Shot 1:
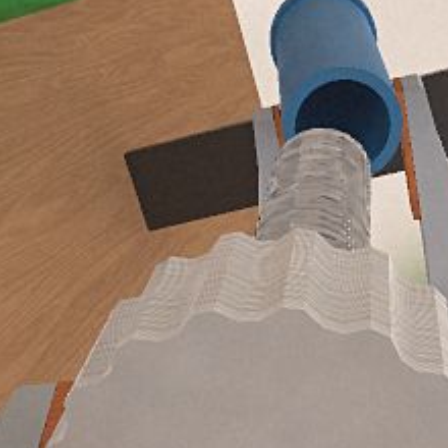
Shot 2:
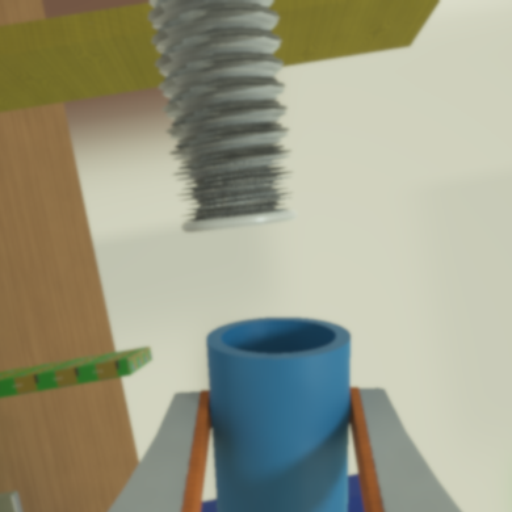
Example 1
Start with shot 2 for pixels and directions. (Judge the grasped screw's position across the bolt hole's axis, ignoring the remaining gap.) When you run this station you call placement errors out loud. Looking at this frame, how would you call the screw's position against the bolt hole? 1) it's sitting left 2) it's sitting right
1
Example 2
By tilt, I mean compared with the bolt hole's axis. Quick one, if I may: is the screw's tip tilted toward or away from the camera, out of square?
Toward
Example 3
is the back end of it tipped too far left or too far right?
left
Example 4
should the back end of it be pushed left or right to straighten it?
right
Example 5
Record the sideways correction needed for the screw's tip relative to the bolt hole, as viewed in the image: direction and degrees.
Left, 5°
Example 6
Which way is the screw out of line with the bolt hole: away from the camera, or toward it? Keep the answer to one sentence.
It is out of line toward the camera.
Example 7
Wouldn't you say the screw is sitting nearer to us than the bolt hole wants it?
Yes
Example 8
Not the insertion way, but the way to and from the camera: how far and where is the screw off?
1 mm too close to the camera
